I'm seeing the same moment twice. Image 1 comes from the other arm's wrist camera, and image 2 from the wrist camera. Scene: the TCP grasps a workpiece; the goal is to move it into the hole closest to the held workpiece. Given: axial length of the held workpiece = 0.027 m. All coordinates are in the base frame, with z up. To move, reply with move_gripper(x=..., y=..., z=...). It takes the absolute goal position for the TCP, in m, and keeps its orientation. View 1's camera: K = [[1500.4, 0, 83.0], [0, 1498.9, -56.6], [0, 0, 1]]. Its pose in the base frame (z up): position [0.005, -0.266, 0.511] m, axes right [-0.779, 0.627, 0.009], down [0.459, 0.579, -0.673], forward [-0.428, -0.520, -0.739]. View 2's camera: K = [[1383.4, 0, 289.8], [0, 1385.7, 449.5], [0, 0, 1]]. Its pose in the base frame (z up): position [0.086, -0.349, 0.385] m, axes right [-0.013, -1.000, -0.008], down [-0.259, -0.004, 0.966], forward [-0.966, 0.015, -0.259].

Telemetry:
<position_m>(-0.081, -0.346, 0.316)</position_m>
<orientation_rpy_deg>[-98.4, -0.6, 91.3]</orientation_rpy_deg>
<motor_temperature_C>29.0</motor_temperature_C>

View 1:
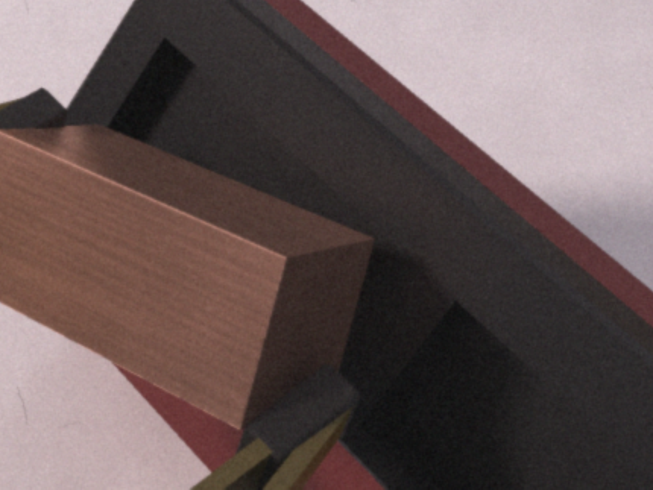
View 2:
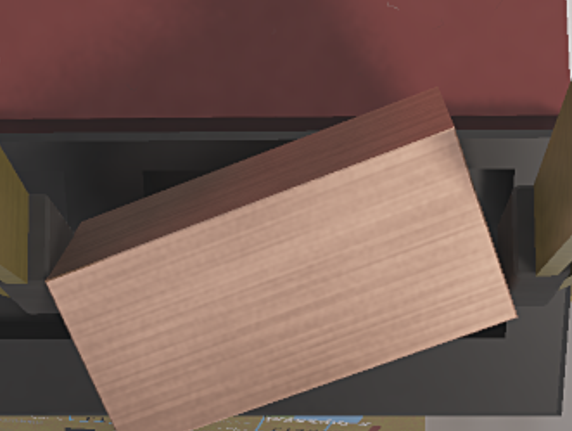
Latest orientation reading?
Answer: [-98.4, -0.6, 91.3]
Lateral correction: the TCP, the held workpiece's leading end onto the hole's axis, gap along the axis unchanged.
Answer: move_gripper(x=-0.084, y=-0.351, z=0.320)
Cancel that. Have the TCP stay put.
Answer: move_gripper(x=-0.081, y=-0.346, z=0.316)
